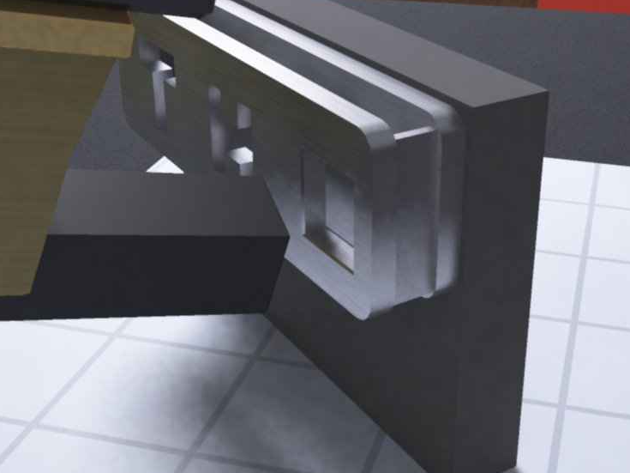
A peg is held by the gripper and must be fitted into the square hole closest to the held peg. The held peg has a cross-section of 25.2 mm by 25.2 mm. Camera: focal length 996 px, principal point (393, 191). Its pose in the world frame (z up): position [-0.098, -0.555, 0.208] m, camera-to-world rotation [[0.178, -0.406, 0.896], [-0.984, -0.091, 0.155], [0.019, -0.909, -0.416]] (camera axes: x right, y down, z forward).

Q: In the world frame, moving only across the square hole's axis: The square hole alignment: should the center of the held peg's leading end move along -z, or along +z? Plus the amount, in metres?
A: +z, 0.0052 m

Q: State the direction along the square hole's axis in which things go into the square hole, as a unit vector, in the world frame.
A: [0.70, -0.71, 0.00]

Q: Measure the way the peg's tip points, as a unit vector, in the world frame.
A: [0.56, -0.80, -0.20]

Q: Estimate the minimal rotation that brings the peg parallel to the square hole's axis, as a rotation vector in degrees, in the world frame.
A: [-8, -8, 9]

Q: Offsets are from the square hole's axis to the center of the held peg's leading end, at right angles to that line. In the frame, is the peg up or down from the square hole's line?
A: It's down from the line in the frame.

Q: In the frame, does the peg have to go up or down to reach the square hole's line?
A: It has to go up in the frame.

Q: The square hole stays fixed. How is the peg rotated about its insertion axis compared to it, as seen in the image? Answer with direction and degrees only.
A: clockwise 15 degrees

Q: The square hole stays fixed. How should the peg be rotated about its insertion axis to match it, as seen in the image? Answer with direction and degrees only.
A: counterclockwise 15 degrees

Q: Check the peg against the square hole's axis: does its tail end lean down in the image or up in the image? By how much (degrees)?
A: Up, 15 degrees

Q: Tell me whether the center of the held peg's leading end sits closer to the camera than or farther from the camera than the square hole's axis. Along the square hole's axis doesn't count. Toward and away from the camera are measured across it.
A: Farther

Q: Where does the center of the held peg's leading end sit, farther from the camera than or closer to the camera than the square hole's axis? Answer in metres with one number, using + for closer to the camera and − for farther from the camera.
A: -0.0023

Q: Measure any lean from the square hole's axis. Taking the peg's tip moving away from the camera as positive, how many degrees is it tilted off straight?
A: -2°

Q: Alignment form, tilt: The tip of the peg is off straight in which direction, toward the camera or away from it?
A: The tip is off straight by 2° toward the camera.

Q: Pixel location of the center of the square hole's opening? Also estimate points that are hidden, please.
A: (326, 209)

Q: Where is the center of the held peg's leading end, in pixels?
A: (266, 244)

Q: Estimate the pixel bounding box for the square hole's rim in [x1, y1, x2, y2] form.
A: [301, 148, 352, 272]

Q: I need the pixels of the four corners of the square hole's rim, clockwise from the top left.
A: (301, 148), (352, 181), (352, 272), (303, 234)

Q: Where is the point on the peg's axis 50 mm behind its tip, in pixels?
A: (66, 243)

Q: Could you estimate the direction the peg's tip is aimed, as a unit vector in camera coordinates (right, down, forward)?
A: [0.88, 0.03, 0.47]

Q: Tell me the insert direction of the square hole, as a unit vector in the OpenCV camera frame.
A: [0.83, -0.22, 0.52]

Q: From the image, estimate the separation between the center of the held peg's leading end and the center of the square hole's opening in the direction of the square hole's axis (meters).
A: 0.0183 m
